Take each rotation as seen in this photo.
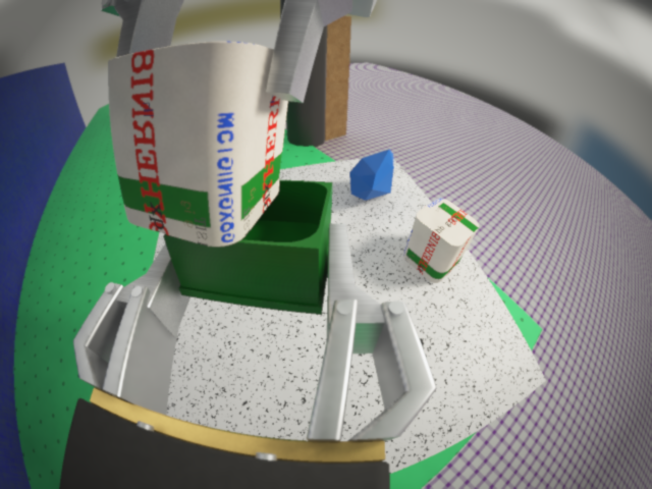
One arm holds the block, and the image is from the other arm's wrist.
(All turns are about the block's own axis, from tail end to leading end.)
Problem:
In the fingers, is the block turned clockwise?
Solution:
yes
